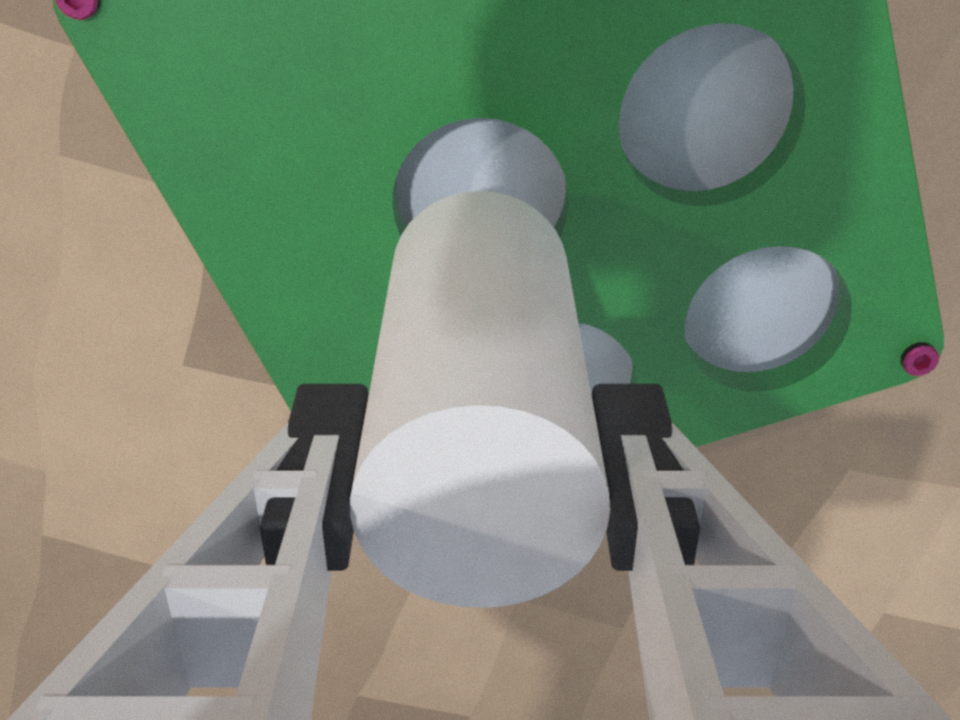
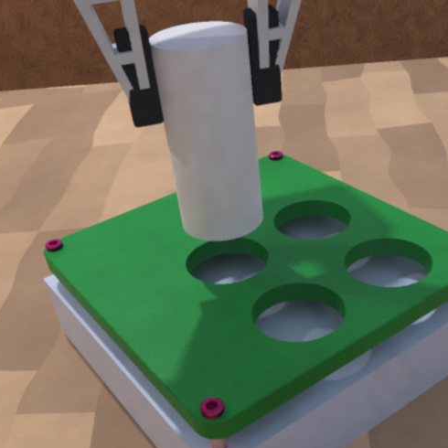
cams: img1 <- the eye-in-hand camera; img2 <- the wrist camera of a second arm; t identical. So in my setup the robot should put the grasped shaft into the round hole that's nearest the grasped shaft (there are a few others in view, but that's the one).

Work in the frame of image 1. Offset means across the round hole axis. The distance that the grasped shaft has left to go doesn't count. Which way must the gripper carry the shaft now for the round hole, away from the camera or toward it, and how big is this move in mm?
Toward the camera, 4.1 mm.
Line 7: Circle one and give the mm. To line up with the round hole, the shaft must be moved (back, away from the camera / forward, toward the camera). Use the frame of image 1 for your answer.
Forward, toward the camera, 4.1 mm
